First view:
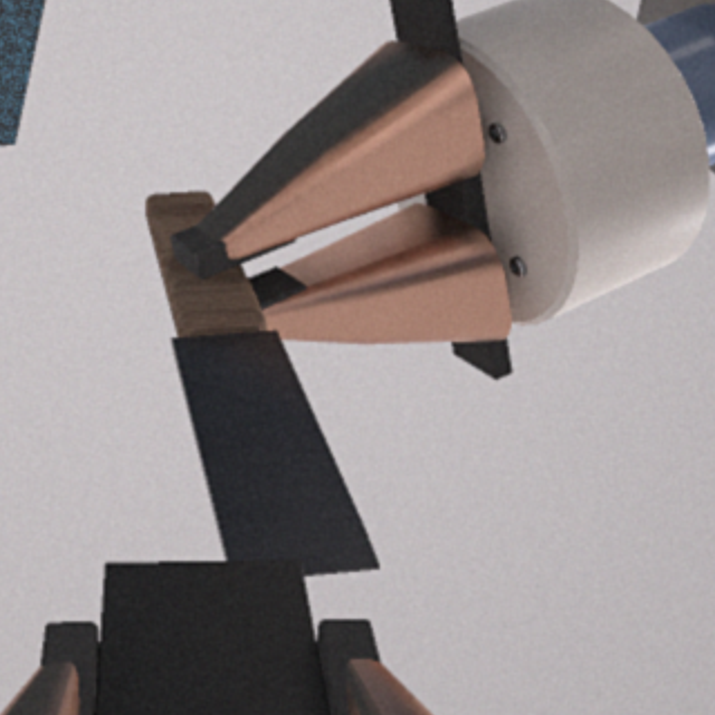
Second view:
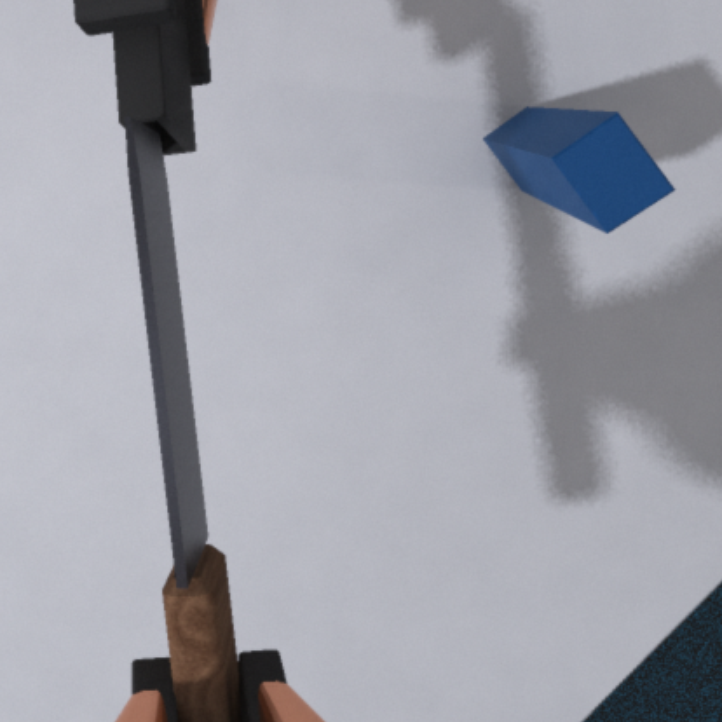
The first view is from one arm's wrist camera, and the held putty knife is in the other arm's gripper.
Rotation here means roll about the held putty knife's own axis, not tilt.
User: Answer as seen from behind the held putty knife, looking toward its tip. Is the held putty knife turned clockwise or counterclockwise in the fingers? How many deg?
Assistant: Counterclockwise, 12.4 degrees

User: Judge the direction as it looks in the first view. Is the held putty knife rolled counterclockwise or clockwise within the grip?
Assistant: Clockwise

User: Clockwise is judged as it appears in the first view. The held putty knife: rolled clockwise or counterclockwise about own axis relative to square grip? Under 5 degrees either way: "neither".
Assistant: Clockwise
